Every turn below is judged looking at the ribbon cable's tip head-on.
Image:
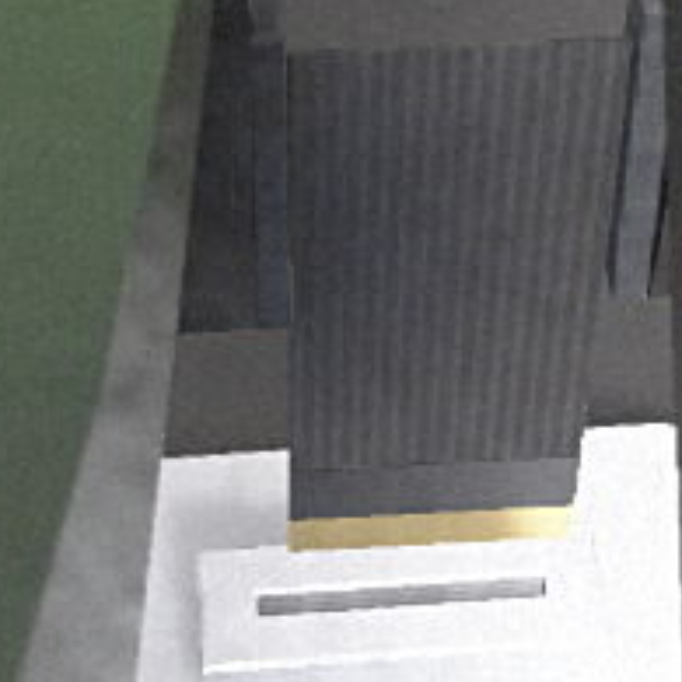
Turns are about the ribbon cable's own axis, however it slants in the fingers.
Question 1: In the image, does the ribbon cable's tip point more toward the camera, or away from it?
Away

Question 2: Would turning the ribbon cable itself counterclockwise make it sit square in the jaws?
No
